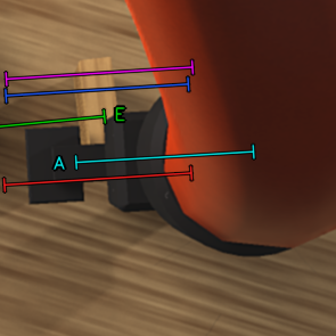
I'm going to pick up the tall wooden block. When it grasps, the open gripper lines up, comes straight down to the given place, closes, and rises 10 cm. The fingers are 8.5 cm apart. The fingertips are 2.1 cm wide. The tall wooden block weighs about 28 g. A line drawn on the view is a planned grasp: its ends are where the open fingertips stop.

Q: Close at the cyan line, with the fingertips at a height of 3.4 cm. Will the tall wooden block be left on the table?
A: Yes
